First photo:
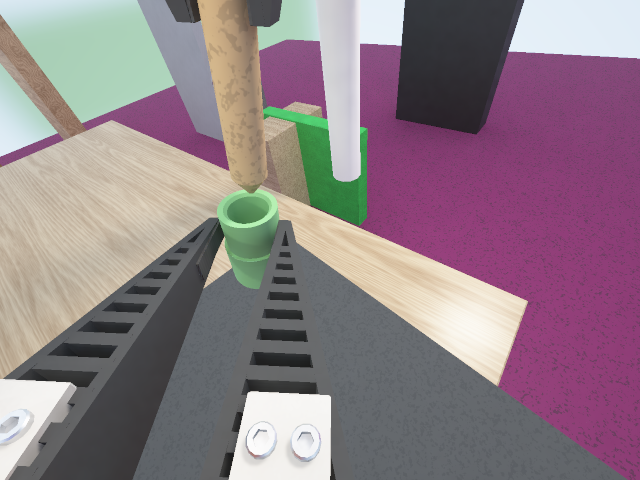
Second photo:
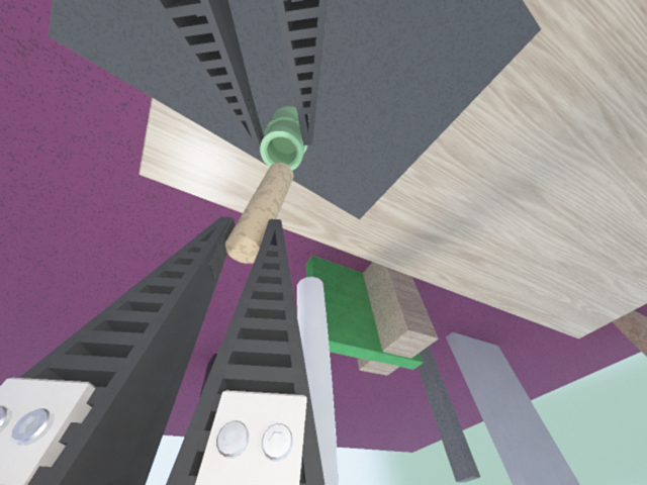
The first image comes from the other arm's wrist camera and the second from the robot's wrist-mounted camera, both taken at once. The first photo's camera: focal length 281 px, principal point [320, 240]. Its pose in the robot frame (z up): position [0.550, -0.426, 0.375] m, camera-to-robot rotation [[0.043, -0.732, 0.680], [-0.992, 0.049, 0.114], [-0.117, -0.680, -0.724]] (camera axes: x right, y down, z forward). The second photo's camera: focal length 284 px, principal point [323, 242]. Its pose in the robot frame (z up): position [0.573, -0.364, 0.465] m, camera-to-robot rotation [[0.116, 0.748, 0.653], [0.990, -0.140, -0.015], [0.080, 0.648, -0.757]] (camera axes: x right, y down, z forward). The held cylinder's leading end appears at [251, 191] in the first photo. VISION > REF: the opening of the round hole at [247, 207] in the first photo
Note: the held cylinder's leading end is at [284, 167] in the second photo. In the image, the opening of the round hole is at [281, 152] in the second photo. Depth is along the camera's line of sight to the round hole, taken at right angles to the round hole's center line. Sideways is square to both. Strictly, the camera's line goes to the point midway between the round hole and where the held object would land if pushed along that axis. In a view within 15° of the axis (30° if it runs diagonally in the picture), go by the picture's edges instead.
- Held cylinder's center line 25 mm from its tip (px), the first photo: [244, 138]
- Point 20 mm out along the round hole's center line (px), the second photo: [275, 168]

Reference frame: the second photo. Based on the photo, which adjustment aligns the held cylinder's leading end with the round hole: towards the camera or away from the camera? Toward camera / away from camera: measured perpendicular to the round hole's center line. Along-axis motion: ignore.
Towards

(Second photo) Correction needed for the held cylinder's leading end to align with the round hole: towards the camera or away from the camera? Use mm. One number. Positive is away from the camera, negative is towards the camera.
-8
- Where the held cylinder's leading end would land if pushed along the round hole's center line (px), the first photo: [251, 193]
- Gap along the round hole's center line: 1 mm
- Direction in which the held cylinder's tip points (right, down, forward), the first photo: [-0.08, 0.66, 0.75]
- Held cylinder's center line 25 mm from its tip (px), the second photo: [273, 188]
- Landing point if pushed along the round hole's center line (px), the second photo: [284, 166]

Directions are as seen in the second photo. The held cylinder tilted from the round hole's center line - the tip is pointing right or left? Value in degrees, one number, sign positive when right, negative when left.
+4.1
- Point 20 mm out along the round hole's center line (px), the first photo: [237, 165]
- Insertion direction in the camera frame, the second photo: [0.05, -0.66, 0.75]

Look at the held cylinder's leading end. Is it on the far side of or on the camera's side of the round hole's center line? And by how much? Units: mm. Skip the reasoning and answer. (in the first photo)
8 mm to the far side

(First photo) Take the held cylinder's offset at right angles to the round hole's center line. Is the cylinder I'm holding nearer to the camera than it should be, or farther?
It's farther than it should be.
